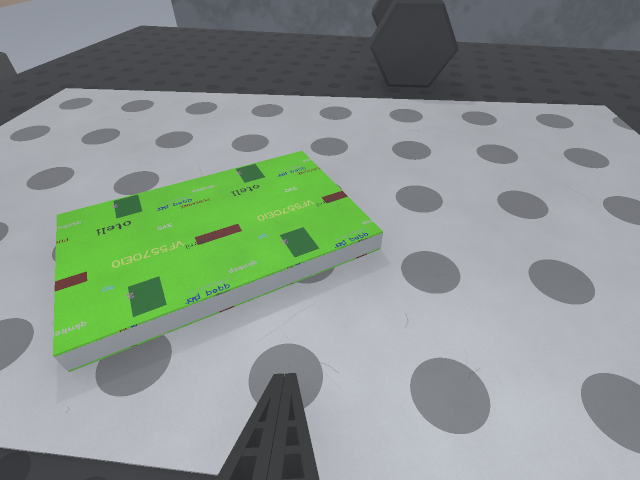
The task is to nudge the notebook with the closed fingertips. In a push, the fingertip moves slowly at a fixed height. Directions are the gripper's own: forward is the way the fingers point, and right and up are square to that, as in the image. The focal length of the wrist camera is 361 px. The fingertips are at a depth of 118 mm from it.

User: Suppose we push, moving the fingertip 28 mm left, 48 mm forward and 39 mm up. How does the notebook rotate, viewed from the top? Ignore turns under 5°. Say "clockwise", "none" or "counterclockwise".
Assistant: none

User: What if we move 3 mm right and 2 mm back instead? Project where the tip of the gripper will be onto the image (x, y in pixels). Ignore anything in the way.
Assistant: (293, 392)

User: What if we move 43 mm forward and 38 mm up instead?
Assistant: (288, 258)
